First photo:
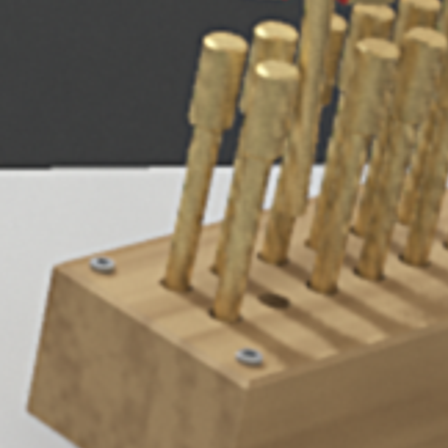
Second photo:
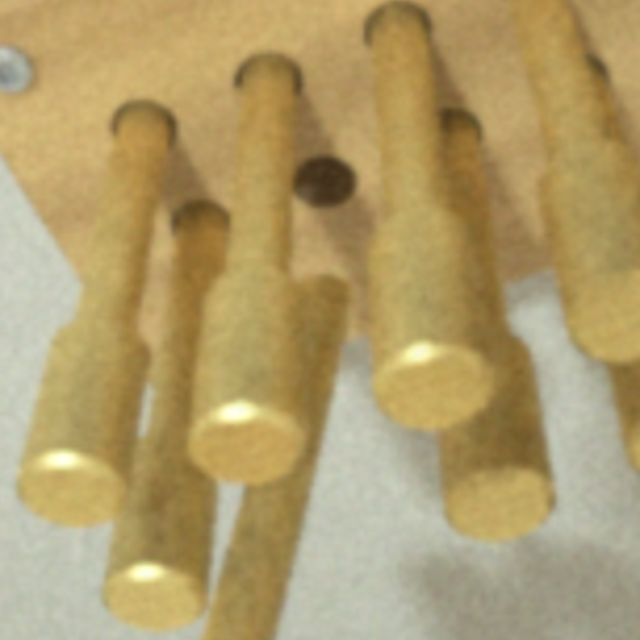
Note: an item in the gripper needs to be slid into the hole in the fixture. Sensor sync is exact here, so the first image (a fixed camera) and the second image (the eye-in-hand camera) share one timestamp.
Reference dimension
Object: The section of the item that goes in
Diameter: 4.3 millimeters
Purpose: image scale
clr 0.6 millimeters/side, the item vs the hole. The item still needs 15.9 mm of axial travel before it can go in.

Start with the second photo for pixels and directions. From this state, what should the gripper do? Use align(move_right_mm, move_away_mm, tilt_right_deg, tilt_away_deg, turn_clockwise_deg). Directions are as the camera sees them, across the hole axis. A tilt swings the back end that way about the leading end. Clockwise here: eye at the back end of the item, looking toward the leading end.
align(0.0, 0.8, 9, -8, 0)
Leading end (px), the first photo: (293, 209)
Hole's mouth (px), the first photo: (274, 301)
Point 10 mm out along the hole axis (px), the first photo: (287, 245)
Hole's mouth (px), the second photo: (324, 182)
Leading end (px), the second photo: (325, 293)
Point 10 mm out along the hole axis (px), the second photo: (325, 254)
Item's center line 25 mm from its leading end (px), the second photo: (257, 569)
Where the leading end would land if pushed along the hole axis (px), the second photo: (324, 175)
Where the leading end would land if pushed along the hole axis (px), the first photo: (272, 298)
